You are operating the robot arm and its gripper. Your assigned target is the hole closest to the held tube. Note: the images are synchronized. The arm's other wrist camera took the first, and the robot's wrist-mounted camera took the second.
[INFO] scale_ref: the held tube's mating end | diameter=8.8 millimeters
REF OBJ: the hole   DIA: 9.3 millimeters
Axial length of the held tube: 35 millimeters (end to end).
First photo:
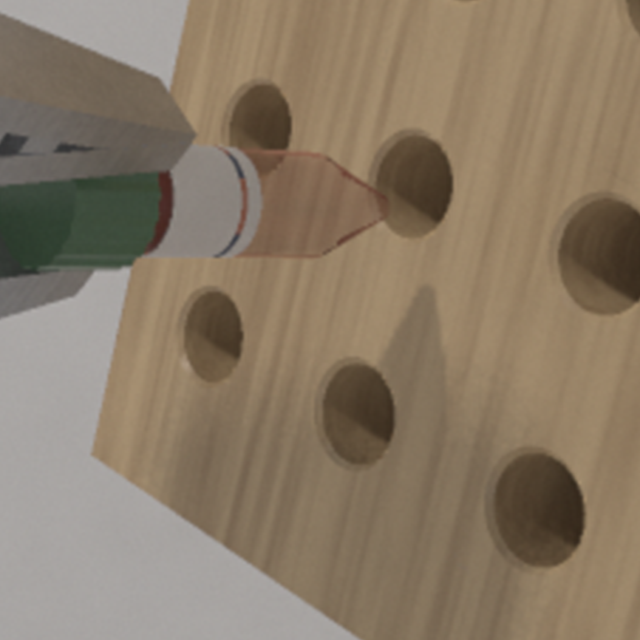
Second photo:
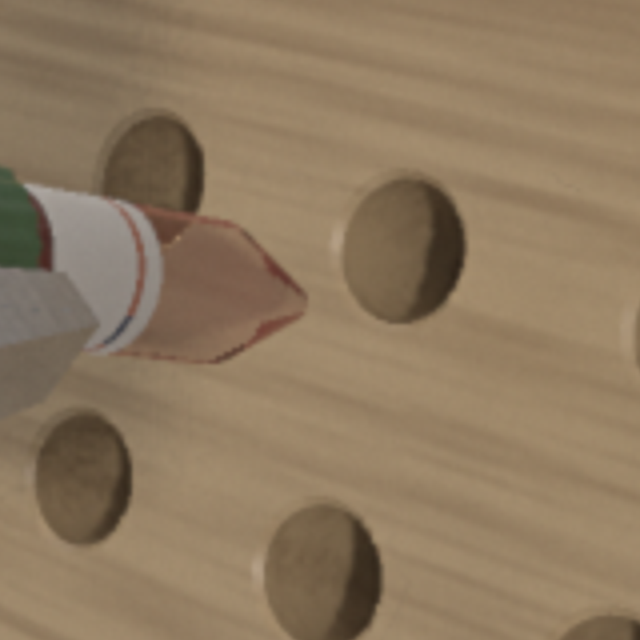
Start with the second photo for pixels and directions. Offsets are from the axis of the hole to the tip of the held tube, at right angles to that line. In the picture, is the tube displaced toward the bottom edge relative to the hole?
Yes

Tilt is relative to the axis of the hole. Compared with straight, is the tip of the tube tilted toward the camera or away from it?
The tip is tilted 1.8° toward the camera.

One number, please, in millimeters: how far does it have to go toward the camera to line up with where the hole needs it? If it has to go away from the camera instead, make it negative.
+1.7 mm

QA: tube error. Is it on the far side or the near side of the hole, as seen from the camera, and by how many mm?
Far side, 1.7 mm

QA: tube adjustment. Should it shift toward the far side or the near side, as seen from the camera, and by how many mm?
Near side, 1.7 mm
